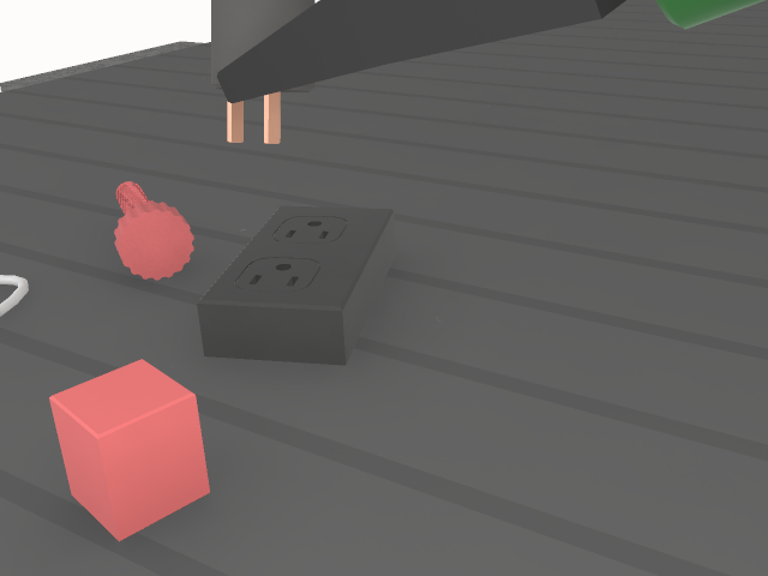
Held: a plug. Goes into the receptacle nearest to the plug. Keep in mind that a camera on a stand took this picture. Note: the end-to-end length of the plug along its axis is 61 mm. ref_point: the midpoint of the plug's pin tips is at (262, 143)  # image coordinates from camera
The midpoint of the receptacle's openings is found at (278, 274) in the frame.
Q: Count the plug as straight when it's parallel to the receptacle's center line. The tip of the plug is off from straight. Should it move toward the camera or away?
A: away
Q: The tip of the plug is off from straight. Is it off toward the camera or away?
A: toward
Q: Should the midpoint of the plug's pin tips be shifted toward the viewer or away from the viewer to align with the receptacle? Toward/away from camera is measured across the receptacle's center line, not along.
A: away
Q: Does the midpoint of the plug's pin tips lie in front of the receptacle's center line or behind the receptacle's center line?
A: in front
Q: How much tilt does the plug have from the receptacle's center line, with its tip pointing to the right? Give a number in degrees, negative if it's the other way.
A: -6
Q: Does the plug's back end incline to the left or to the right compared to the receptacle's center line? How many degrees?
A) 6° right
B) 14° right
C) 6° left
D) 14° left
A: A
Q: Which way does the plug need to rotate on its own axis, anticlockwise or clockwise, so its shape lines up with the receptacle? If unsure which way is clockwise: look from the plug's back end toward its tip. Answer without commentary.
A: anticlockwise
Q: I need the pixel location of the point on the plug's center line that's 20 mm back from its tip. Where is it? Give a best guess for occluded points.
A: (263, 75)
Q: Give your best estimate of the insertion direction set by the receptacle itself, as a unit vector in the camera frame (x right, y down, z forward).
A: [0.04, 0.91, 0.42]
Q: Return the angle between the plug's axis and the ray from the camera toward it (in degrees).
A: 89
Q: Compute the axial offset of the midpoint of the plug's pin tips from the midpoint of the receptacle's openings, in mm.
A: 47
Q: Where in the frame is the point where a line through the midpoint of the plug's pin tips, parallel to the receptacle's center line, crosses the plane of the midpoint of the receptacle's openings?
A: (276, 283)
